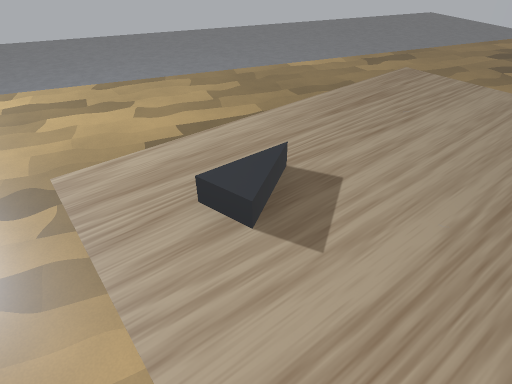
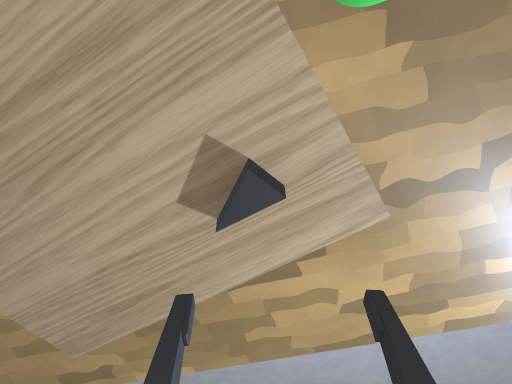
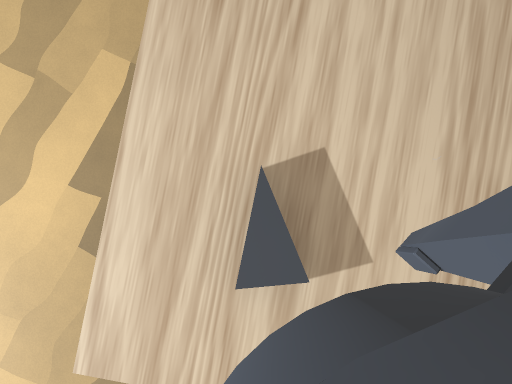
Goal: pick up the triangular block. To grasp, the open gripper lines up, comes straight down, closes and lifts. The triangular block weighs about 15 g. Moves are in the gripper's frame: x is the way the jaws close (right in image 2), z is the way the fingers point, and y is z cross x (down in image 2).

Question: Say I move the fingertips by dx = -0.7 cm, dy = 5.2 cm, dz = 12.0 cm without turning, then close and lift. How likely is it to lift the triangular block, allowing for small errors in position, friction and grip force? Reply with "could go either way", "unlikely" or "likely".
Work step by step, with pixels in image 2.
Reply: Open fingertips: (212, 217) and (304, 216)
Their height above the table: 0.6 cm
Way in: clear.
The fingers overlap it by 1.1 cm from their tips.
Width at the pads: 1.2 cm
Once gripped, the pads press on it about 15° from head-on.
Weight: about 15 g
Center of mass: (249, 194), 2.9 cm horizontally from the middle of where it's gripped
The pads can hold that.
Answer: likely
